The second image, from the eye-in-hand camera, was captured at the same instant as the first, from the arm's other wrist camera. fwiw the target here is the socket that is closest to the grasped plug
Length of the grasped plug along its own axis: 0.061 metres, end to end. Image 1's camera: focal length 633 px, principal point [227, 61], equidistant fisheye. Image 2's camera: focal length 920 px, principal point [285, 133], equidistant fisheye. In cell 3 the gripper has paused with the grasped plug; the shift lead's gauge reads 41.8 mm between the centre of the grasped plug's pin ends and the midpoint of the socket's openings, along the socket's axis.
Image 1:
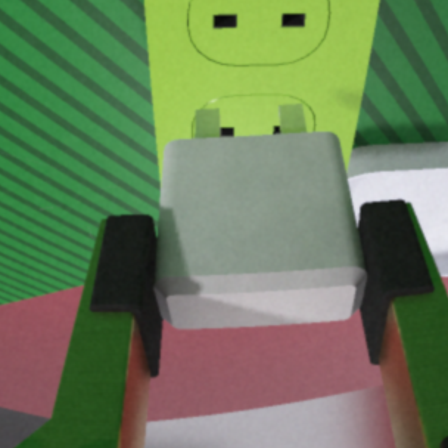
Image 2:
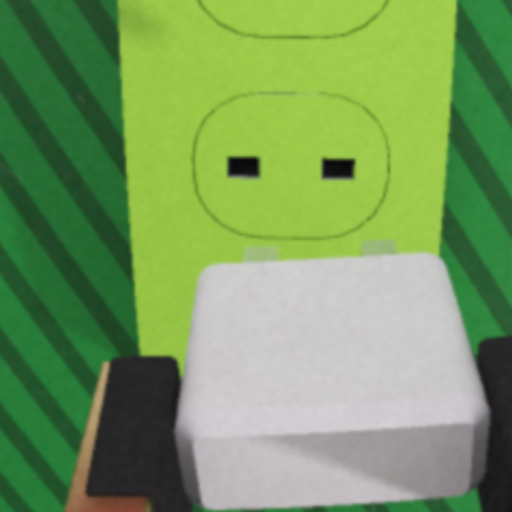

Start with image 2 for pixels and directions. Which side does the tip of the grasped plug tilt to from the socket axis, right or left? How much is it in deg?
Left, 1.7°
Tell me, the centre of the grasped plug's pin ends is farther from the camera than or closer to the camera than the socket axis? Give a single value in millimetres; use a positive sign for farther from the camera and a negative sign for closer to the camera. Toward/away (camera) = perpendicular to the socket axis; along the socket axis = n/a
0
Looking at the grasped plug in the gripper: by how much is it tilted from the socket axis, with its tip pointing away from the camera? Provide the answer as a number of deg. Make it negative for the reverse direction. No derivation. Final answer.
-1.6
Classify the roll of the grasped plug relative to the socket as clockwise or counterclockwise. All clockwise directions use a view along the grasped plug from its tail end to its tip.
Counterclockwise
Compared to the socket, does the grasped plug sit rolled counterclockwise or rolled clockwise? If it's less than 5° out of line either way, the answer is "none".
none
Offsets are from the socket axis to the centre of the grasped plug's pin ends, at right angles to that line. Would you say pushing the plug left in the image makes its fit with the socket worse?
No
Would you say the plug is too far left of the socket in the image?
No
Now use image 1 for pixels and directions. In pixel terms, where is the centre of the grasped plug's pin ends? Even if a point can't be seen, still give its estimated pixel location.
[249, 111]
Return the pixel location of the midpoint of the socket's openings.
[259, 20]
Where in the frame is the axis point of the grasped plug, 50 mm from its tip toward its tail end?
[259, 266]
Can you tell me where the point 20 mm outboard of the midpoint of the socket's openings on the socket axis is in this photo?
[265, 59]
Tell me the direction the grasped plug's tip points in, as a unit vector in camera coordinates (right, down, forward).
[-0.02, -0.60, 0.80]
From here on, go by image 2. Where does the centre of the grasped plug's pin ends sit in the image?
[319, 251]
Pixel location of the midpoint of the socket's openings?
[290, 168]
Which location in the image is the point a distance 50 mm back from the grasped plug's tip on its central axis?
[331, 419]
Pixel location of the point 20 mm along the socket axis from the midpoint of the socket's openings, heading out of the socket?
[288, 204]
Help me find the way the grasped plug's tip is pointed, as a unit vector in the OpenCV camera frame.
[0.00, -0.37, 0.93]
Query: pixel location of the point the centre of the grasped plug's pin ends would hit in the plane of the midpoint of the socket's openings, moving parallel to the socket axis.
[318, 168]
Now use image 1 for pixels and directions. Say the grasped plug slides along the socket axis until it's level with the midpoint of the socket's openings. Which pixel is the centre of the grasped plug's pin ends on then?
[239, 21]
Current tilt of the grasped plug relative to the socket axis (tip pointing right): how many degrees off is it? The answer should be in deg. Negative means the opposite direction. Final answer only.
1.5
